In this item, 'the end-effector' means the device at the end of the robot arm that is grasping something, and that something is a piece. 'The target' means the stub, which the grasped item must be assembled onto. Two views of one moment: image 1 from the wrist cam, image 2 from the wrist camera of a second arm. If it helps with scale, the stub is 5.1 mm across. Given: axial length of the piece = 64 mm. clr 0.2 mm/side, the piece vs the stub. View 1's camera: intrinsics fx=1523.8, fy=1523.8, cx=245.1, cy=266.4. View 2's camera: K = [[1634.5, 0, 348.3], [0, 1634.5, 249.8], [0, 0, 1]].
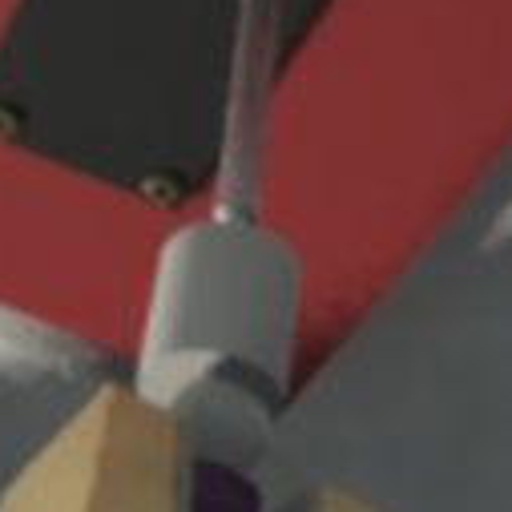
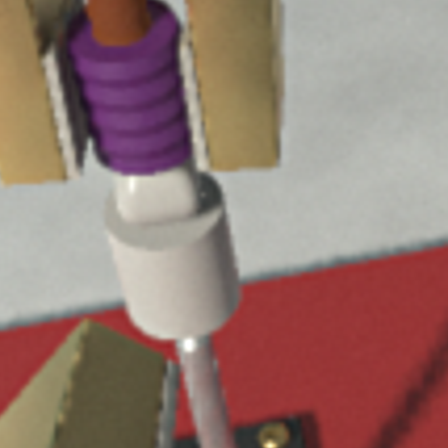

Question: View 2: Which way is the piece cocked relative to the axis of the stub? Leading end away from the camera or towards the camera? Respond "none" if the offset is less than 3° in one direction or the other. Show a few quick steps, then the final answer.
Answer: If it were straight, the piece would be seen about 48° from end-on
It's seen about 42° from end-on
Its tail end leans 48 - 42 = 6° towards the camera, so its leading end points away from the camera
So: Away
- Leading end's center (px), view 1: x=231, y=264
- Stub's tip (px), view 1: x=235, y=225
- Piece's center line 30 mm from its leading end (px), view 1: x=194, y=492
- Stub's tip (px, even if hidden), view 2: x=191, y=330
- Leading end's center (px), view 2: x=184, y=297
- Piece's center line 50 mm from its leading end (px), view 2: x=118, y=11
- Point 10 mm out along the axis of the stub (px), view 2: x=179, y=278
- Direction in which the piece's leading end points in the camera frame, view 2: [0.08, 0.68, 0.73]
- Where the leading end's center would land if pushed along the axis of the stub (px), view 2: x=192, y=330
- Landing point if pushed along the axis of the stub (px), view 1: x=236, y=225
